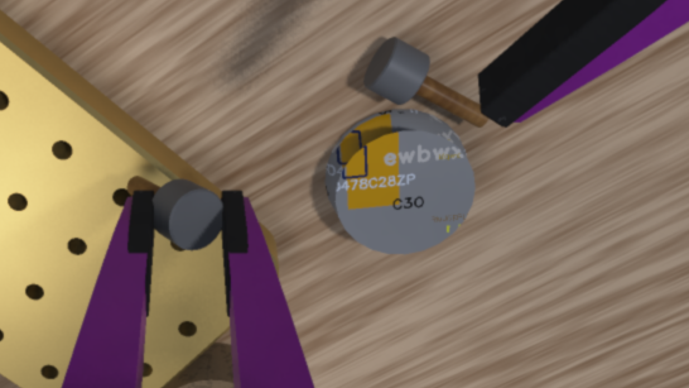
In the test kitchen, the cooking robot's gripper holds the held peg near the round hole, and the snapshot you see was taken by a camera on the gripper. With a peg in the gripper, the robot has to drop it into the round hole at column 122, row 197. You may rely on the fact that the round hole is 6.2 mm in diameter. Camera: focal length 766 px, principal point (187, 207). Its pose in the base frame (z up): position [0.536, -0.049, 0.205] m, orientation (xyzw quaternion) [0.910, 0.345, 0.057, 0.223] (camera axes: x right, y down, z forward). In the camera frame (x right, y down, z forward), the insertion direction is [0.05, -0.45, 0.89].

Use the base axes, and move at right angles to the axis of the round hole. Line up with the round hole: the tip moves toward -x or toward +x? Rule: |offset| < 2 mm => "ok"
ok

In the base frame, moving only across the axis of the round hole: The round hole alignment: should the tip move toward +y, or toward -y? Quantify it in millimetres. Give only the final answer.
-y, 9 mm

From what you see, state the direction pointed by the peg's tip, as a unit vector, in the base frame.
[-0.31, -0.45, -0.84]

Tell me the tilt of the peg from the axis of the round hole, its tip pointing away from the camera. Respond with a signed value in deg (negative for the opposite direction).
18

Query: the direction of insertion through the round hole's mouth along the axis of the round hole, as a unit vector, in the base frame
[0.00, 0.00, -1.00]

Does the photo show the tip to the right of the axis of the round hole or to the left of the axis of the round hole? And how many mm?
right, 3 mm

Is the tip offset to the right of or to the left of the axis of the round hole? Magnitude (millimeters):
right, 3 mm

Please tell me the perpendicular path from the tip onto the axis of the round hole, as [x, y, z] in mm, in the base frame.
[0.8, -8.7, 0.0]

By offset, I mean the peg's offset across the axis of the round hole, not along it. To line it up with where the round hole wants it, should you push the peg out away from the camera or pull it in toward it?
Push out

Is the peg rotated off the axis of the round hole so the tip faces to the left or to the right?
left

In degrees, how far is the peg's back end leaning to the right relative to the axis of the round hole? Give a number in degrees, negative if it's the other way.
28
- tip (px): (136, 185)
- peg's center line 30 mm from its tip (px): (186, 213)
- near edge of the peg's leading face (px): (137, 175)
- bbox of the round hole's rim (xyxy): [112, 188, 132, 206]
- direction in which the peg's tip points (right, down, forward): [-0.49, -0.26, 0.83]
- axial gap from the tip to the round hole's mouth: 7 mm
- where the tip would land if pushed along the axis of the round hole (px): (138, 176)
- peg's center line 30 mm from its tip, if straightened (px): (123, 235)
